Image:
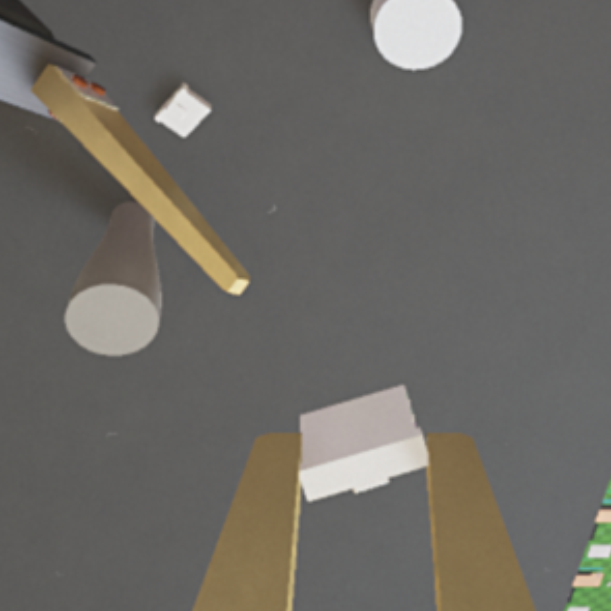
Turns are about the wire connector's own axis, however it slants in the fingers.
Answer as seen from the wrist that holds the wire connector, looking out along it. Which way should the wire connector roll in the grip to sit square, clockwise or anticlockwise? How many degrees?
Clockwise, 15 degrees
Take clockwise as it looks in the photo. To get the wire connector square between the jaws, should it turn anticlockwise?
No
